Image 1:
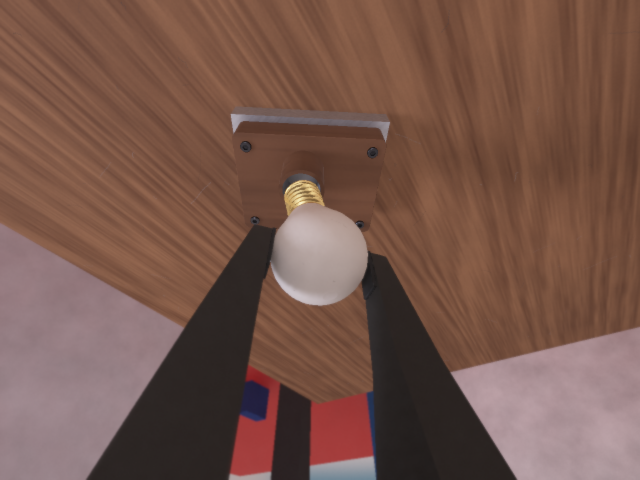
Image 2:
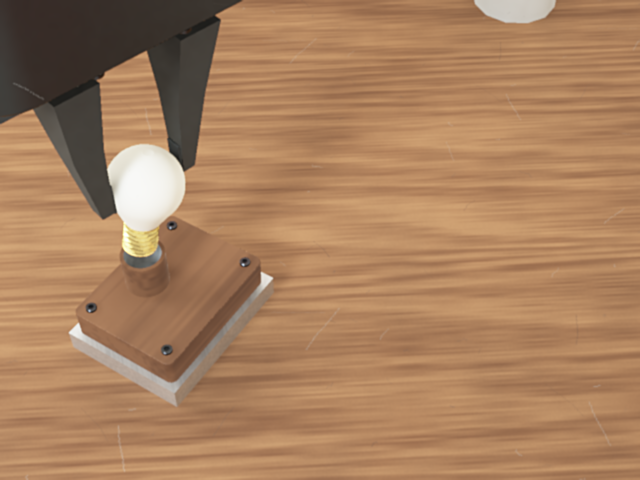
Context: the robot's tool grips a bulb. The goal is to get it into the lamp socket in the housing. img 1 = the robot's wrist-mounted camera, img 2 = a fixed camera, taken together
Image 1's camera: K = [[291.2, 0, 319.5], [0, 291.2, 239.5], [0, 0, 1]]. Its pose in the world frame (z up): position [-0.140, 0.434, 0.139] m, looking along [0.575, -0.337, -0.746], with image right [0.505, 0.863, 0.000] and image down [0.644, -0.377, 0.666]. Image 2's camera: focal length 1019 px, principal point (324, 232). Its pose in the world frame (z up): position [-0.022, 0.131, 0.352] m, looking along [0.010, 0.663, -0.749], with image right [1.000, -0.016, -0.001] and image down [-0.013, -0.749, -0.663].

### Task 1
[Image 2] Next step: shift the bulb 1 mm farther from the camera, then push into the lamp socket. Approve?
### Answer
Not yet. That move goes the wrong way. Tilt the bulb's tail end 12.2° left and 5.1° closer to the camera, pivoting on its leading end. Shift the bulb 1 mm closer to the camera. Then push it straight in.
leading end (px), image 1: (301, 194)
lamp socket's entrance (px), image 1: (301, 190)
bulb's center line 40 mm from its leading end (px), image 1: (325, 277)
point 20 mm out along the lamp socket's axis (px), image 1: (298, 222)
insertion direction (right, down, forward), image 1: [0.00, -0.67, 0.75]
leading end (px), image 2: (139, 246)
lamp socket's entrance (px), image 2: (142, 253)
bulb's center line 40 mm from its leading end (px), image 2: (146, 166)
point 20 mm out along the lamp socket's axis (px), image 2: (135, 220)
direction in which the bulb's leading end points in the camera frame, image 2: [-0.18, 0.75, 0.64]
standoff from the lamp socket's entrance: 4 mm
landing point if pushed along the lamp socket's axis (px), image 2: (141, 252)
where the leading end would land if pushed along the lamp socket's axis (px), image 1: (302, 188)
